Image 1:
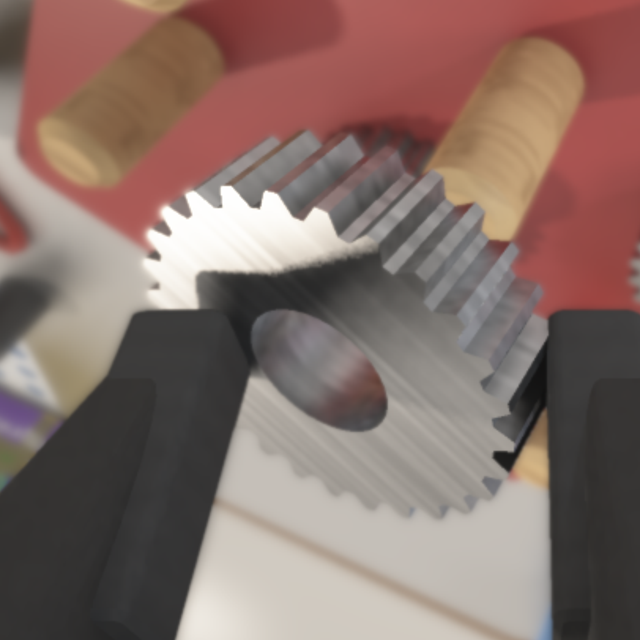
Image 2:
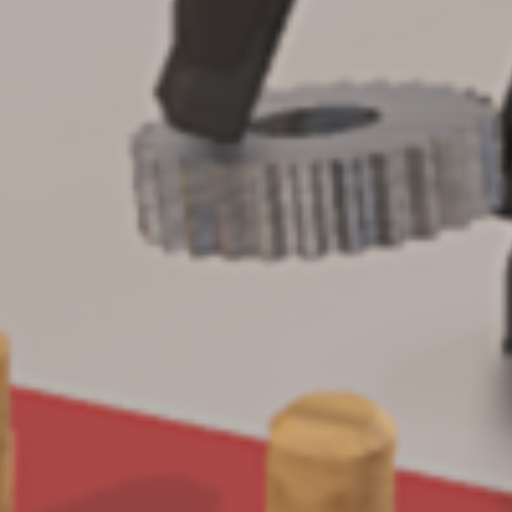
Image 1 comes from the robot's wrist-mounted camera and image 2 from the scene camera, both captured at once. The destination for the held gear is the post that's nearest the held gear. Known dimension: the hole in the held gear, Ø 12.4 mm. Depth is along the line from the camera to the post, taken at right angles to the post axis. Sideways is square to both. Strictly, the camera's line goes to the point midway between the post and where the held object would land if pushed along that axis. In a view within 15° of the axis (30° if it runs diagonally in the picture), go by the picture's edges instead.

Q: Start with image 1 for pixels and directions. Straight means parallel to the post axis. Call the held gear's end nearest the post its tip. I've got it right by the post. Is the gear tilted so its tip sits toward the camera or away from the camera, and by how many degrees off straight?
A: Tip away from the camera, 9°
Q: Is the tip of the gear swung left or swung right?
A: It's swung right.
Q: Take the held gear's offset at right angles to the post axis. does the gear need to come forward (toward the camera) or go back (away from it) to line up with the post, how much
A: back, 6 mm
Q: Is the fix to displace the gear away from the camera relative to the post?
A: Yes
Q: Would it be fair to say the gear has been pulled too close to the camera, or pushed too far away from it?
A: pulled
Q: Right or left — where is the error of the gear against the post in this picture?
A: Left
